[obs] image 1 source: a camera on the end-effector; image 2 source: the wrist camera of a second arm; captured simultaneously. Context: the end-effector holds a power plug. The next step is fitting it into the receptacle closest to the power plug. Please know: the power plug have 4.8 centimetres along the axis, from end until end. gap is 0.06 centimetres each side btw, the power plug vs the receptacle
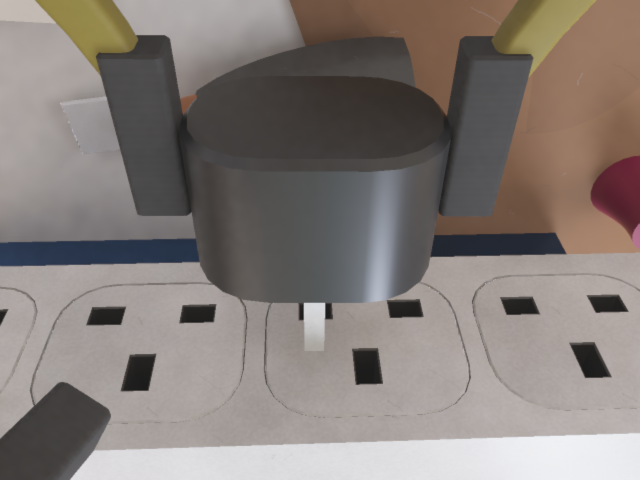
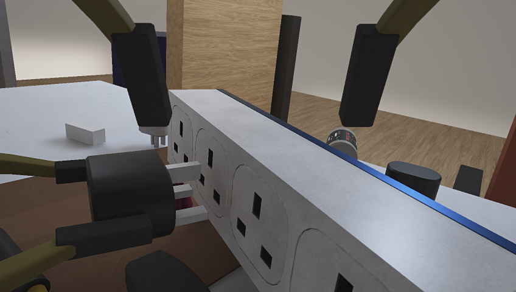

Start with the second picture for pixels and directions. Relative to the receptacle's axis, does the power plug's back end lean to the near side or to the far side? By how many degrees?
0.9° to the far side

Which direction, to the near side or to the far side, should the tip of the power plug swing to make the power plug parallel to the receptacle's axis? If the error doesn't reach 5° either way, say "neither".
neither

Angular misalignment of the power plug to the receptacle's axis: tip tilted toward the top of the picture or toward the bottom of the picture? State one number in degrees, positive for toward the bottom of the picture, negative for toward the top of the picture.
-1.0

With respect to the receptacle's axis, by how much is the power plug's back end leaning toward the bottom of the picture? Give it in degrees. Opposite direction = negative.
1.0

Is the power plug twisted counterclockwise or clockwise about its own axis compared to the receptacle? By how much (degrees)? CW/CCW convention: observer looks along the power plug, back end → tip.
1.9° clockwise

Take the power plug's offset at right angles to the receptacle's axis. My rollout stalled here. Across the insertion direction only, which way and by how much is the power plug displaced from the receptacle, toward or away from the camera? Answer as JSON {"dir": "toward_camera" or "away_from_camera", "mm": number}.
{"dir": "toward_camera", "mm": 10.2}

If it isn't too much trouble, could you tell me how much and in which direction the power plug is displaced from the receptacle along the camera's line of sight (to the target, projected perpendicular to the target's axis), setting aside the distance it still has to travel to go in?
10.2 mm toward the camera
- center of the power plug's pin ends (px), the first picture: (314, 311)
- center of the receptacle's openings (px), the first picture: (363, 339)
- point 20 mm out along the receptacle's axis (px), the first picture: (369, 278)
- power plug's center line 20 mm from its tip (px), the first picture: (314, 241)
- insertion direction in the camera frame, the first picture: [0.00, 0.75, 0.66]
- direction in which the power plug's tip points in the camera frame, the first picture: [-0.01, 0.76, 0.65]
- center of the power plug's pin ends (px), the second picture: (199, 183)
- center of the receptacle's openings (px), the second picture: (209, 171)
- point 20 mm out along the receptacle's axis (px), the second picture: (172, 176)
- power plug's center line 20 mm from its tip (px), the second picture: (157, 190)
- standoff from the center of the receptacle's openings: 10.0 mm
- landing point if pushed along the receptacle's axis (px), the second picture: (218, 180)
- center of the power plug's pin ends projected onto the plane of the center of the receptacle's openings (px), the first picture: (314, 341)
